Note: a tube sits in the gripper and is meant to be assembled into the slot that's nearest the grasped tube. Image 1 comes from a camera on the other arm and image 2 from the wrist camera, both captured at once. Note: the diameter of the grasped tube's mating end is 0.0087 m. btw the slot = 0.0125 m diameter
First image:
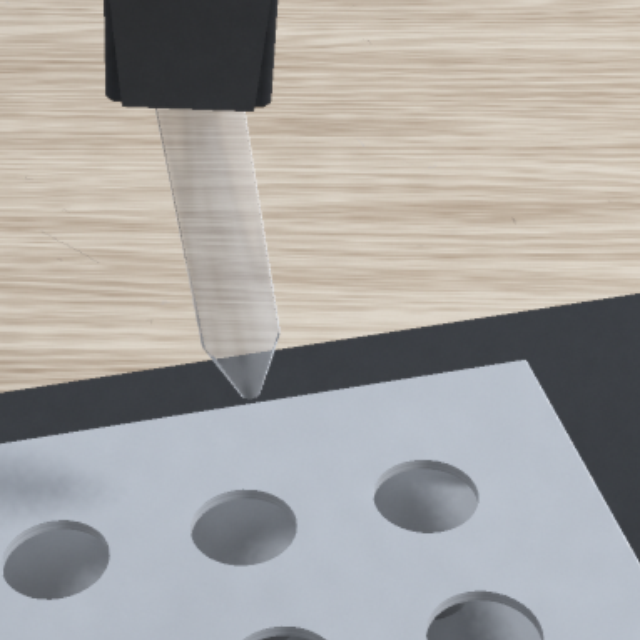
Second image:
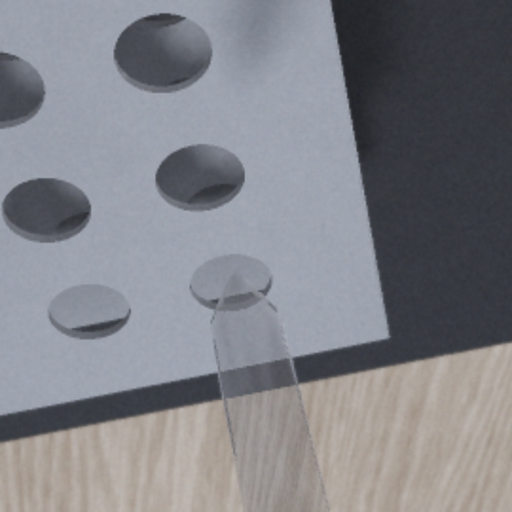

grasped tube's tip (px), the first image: (250, 392)
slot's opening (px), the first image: (243, 526)
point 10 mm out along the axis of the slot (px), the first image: (239, 463)
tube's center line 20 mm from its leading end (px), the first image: (223, 239)
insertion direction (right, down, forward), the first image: [0.04, 0.79, 0.62]
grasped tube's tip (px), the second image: (235, 280)
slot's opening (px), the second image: (200, 178)
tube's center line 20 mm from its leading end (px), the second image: (262, 402)
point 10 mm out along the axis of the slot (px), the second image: (205, 230)
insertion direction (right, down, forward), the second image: [-0.07, -0.59, 0.81]
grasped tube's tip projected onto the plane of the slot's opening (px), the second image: (223, 185)
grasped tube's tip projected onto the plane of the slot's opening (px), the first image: (256, 506)
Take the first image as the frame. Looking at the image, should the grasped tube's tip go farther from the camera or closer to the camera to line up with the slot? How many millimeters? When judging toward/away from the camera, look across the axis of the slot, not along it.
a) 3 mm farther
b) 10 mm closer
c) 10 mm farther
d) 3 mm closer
d
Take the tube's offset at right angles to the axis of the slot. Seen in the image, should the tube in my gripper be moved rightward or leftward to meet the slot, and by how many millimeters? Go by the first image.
Leftward, 2 mm
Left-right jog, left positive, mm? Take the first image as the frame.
2 mm
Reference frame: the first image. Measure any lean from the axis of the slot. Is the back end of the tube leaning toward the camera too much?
No
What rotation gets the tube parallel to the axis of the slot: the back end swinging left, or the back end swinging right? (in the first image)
right
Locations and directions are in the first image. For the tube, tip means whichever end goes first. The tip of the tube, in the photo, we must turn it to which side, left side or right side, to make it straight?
left
